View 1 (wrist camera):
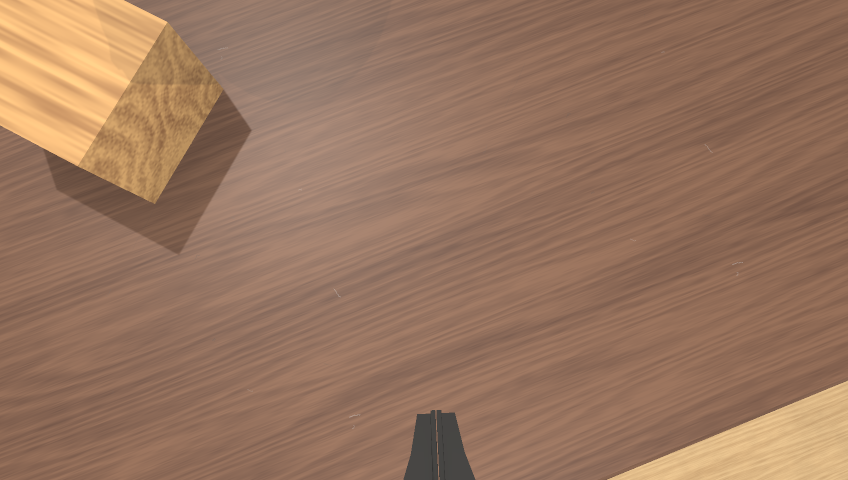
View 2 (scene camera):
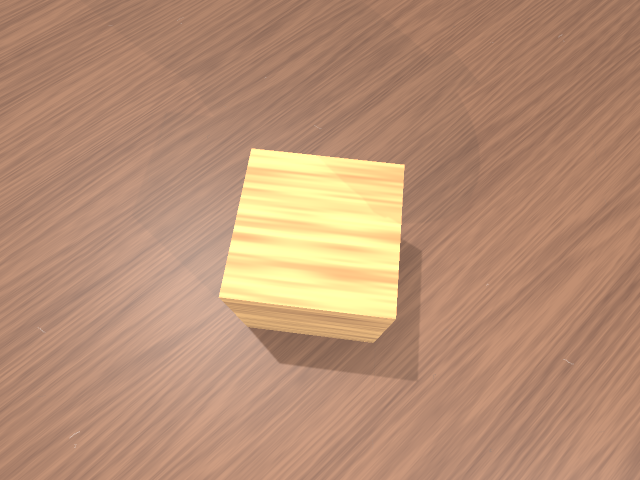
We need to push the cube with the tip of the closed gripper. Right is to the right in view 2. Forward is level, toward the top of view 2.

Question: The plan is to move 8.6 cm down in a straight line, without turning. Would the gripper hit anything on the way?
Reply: No
